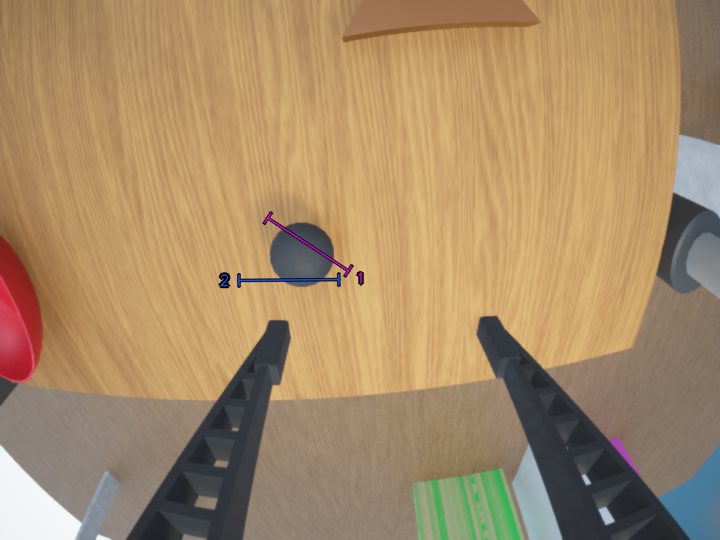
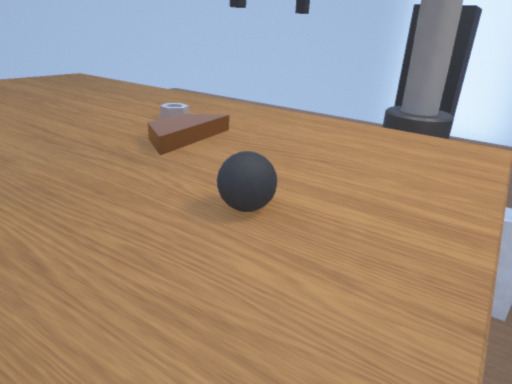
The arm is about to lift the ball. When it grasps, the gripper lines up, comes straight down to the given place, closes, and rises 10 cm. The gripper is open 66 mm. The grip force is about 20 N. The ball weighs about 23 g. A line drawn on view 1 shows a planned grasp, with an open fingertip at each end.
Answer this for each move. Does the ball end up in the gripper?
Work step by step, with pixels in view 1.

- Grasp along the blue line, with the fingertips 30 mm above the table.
Open fingertips: [238, 280] and [338, 279]
Way in: clear.
The fingers overlap it by 9 mm from their tips.
They meet a corner or a slope.
That's too steep for friction to hold.
Answer: No.
